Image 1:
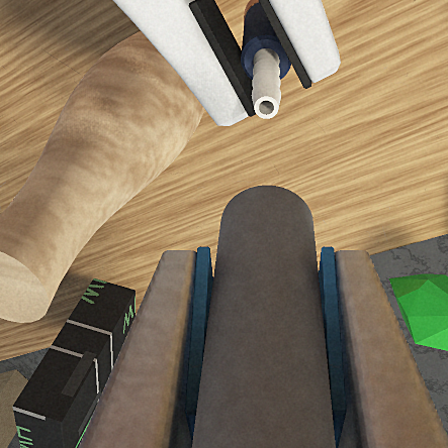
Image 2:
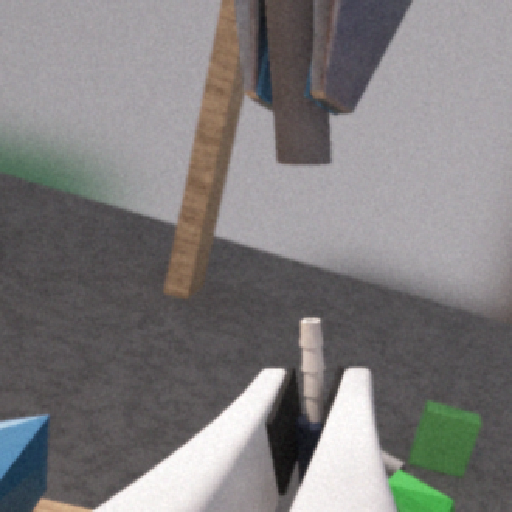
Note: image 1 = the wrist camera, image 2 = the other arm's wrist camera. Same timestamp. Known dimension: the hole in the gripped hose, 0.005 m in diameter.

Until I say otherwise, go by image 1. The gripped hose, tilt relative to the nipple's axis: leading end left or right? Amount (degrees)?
1° right

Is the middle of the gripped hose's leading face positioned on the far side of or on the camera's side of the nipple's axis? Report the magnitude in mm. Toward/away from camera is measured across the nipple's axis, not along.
1.1 mm to the far side

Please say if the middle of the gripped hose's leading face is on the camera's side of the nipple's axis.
No
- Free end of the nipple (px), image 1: (266, 107)
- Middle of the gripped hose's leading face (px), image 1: (267, 224)
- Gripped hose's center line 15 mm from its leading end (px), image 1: (265, 314)
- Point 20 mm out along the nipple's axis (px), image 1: (266, 171)
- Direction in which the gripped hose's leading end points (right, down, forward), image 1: [0.01, -0.45, 0.89]
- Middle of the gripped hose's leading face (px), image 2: (304, 163)
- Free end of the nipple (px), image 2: (310, 320)
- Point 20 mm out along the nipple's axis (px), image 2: (304, 218)
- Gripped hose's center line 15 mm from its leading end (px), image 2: (299, 76)
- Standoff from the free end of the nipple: 30.0 mm
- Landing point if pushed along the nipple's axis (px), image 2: (313, 319)
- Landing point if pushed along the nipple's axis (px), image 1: (266, 114)

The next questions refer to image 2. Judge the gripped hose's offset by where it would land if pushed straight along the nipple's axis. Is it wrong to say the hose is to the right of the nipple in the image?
No
